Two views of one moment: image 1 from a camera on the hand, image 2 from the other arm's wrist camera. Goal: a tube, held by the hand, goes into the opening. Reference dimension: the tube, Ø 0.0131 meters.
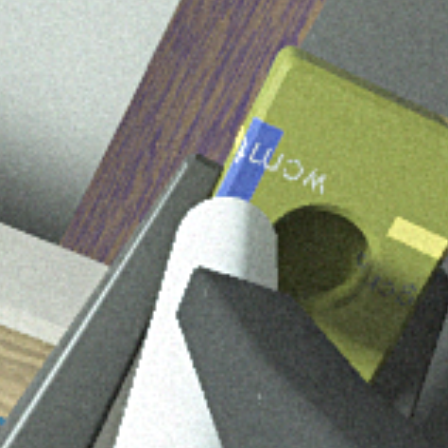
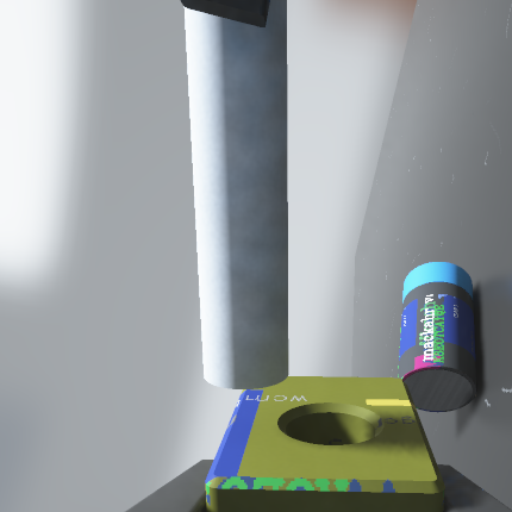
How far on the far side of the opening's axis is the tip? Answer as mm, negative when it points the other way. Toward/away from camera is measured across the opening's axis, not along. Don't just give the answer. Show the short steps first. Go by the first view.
The first view: tip at x=226, y=246, opening at x=318, y=264
The second view: tip at x=246, y=373, opening at x=330, y=422
Let g be the gap along the axis, d the offset away from the first view's camera, and s the offset to the right in the first view
s ≈ -12.2 mm
In the first view it looks -4.3 mm out along the axis: 0.29 g + 0.95 d + 0.13 s = -4.3
In the second view it looks 7.2 mm out along the axis: 0.92 g - 0.35 d + 0.19 s = 7.2
Solving: g = 8.3 mm, d = -5.4 mm
Answer: -5.4

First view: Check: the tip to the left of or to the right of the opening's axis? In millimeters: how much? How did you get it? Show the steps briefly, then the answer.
Tip at x=226, y=246, opening at x=318, y=264
Gap along the axis ≈ 8.3 mm
Pushed straight in, it lands at x=228, y=229
Its miss has a component of 89.3 px left
Scale that way ≈ 7.34 px/mm
Offset = 89.3 / 7.34 = 12.2 mm
Answer: 12.2 mm left

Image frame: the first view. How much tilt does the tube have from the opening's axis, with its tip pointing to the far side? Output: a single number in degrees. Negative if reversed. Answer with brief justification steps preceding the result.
If it were straight, the tube would be seen about 16° from end-on
It's seen about 17° from end-on
Its tail end leans 17 - 16 = 1° to the far side, so its tip points to the near side
Answer: -1

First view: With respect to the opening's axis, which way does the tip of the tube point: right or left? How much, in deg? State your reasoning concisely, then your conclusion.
Tip at x=226, y=246
50 mm back along its center line: x=202, y=411
If it were straight, that would be at x=208, y=399
The difference has a component of 6.2 px left
At about 11.31 px/mm, that's 6.2 / 11.31 = 0.5 mm
Its tail end leans asin(0.5 / 50) = 1° that way, so its tip points right
Answer: 1 degree right

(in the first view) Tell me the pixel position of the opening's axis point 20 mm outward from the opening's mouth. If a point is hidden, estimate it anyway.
x=326, y=312

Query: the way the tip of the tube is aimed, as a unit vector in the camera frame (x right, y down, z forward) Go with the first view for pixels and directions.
[0.14, -0.31, 0.94]

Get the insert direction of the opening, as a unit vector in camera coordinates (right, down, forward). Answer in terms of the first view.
[0.13, -0.29, 0.95]

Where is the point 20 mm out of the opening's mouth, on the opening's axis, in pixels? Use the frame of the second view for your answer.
x=332, y=300

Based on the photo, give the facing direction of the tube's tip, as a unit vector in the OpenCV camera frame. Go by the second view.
[-0.01, 0.95, 0.32]

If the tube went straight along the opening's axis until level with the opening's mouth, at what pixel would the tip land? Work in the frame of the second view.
x=247, y=423

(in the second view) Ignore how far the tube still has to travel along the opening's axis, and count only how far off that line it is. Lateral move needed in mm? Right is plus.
13.3 mm

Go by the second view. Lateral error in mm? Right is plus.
-13.3 mm
